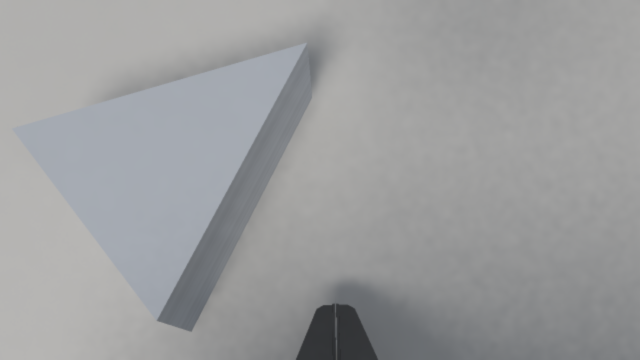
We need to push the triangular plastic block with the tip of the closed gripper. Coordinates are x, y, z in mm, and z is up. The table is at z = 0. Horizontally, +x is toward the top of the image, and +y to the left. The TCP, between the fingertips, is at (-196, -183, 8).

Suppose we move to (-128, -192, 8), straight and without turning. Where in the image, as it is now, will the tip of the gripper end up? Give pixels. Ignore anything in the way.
(366, 51)

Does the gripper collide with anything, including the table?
No

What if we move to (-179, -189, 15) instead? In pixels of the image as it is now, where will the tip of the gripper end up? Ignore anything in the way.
(361, 227)
